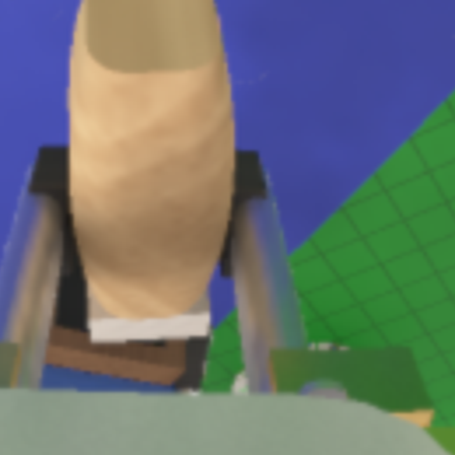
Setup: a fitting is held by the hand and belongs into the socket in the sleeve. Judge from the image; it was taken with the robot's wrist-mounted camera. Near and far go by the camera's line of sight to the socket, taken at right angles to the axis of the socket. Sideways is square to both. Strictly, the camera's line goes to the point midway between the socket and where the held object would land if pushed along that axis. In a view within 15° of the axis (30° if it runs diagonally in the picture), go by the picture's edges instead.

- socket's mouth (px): (113, 286)
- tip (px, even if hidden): (145, 291)
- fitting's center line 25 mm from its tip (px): (147, 219)
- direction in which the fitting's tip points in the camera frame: [0.00, 0.59, 0.81]
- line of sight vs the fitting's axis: 29 deg
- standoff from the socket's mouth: 6 mm
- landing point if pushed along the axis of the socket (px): (134, 306)
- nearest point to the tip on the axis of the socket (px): (124, 270)
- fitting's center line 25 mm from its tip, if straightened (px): (198, 222)
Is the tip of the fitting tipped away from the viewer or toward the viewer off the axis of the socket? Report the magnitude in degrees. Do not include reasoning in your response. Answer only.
12 deg away
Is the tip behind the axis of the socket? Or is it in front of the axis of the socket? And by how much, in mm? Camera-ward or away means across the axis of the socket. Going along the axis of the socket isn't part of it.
1 mm in front
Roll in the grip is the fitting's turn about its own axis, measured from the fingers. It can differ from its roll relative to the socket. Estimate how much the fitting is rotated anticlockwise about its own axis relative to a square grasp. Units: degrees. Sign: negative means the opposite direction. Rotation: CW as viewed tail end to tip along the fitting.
5
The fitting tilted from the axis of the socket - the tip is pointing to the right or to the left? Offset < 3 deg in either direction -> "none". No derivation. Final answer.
right
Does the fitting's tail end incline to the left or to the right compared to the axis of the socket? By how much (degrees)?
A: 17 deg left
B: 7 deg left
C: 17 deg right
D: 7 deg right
A
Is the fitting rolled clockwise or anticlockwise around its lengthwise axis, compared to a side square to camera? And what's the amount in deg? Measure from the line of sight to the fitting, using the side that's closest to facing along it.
5 deg anticlockwise
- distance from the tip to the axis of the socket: 6 mm
